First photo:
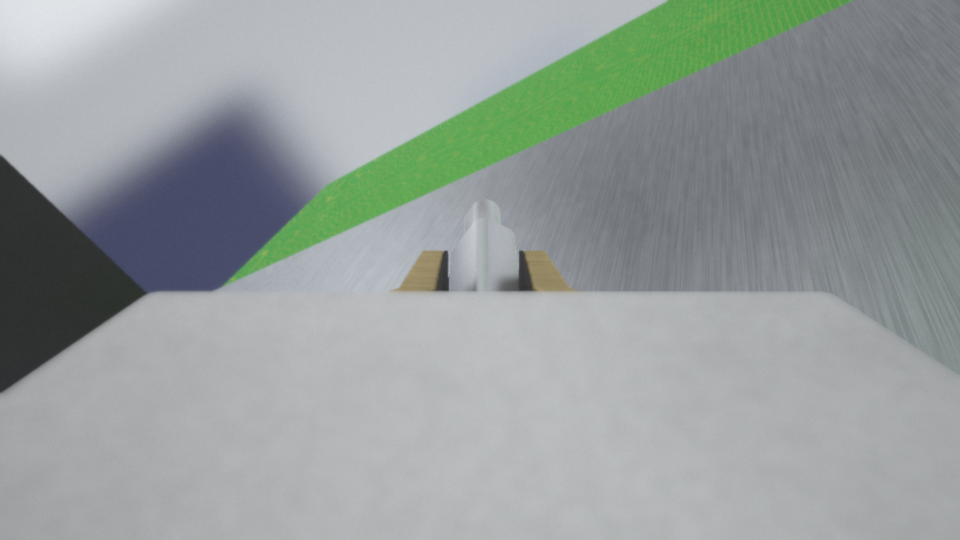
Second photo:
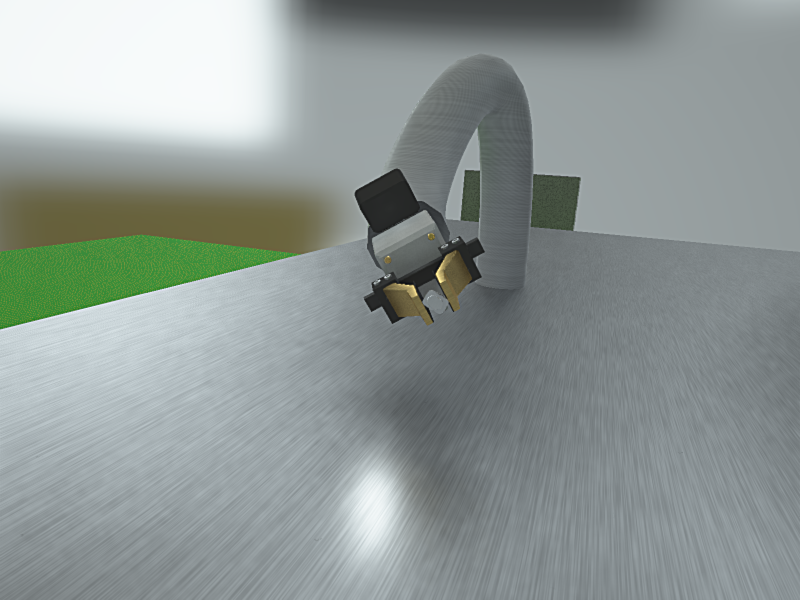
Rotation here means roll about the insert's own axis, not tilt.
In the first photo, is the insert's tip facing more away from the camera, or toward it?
away
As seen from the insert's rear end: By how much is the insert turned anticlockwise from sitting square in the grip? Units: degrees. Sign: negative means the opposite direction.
-31
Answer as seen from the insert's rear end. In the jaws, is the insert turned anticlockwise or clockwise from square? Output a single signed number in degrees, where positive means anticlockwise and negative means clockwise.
-31
